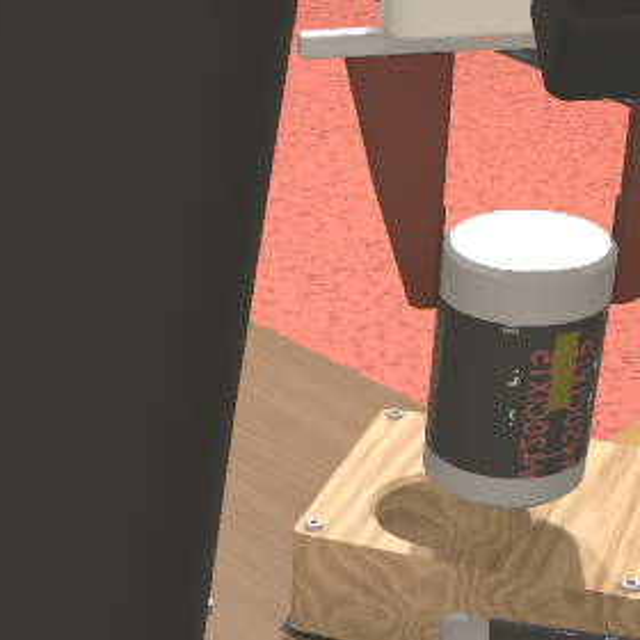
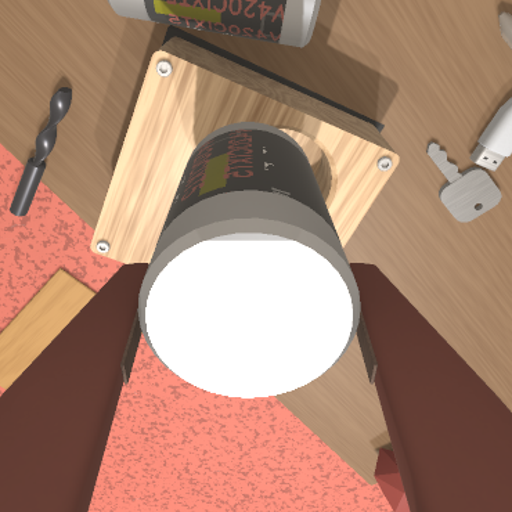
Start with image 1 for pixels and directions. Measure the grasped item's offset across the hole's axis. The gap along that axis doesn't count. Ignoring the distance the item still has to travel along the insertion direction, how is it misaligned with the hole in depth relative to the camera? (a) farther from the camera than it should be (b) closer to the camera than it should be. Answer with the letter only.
b
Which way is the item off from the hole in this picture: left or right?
right
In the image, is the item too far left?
No
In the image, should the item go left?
Yes
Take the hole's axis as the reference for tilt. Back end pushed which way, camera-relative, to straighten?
Away from the camera.
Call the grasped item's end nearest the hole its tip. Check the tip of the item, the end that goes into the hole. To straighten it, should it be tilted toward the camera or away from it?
Toward the camera
